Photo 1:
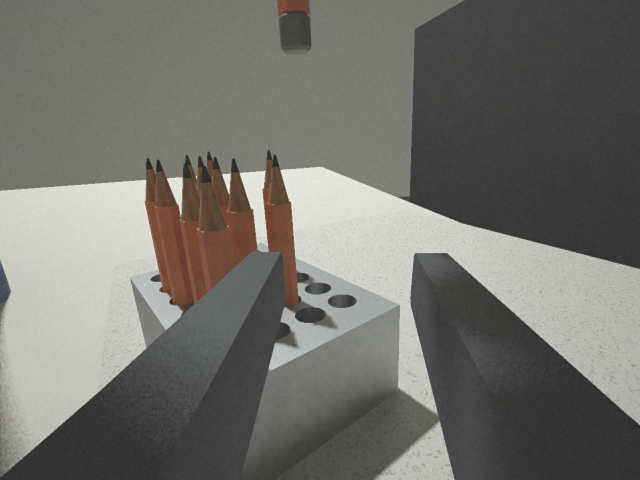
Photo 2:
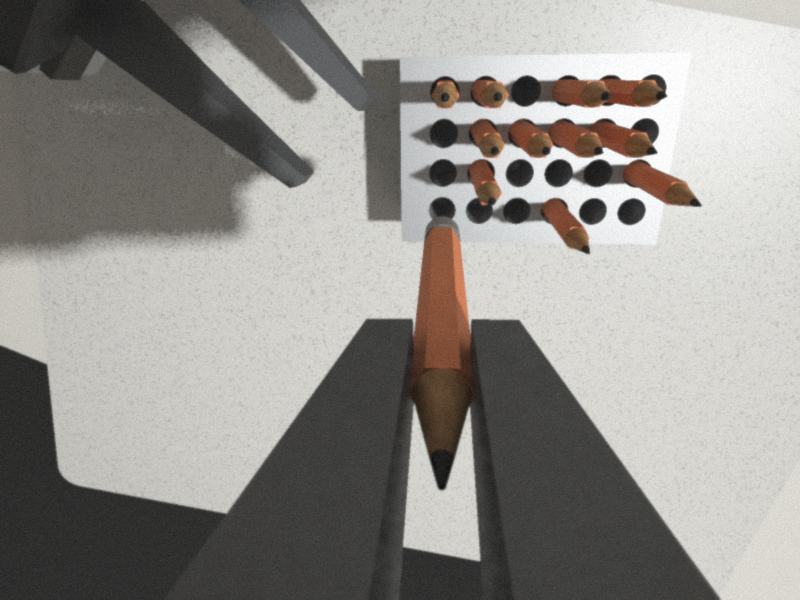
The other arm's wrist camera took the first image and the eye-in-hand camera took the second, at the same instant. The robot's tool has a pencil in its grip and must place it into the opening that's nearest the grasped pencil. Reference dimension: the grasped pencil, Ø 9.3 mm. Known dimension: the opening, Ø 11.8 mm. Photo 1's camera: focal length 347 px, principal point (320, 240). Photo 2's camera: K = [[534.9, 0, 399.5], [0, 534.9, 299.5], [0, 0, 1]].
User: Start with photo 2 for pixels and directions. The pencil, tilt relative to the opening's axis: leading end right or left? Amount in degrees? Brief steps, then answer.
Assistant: Leading end at (442, 232)
50 mm back along its center line: (442, 305)
If it were straight, that would be at (442, 305)
The difference has a component of 0.1 px right
At about 5.42 px/mm, that's 0.1 / 5.42 = 0.0 mm
Its rear end leans asin(0.0 / 50) = 0° that way
Answer: 0 degrees
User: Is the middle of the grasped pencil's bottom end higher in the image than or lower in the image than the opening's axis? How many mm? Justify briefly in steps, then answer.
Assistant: Leading end at (442, 232), opening at (443, 173)
Gap along the axis ≈ 88.6 mm
Pushed straight in, it lands at (442, 175)
Its miss has a component of 2.4 px down in the image
Scale that way ≈ 2.4 px/mm
Offset = 2.4 / 2.4 = 1.0 mm
Answer: 1.0 mm lower
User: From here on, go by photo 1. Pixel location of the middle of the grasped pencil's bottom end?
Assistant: (296, 52)
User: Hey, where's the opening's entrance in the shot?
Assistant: (310, 314)
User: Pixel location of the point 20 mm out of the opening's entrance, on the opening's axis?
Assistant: (307, 265)
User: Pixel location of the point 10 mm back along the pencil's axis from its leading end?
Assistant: (294, 13)
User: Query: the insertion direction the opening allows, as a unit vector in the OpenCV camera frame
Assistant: [0.05, 0.95, 0.31]
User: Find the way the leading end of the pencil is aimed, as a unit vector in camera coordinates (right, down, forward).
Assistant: [0.05, 0.95, 0.31]
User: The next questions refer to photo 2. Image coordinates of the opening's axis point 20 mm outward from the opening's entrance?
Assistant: (443, 181)
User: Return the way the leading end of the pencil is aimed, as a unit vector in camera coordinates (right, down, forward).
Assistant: [0.07, -0.39, 0.92]
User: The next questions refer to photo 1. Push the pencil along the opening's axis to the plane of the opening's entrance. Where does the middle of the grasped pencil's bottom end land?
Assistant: (312, 314)
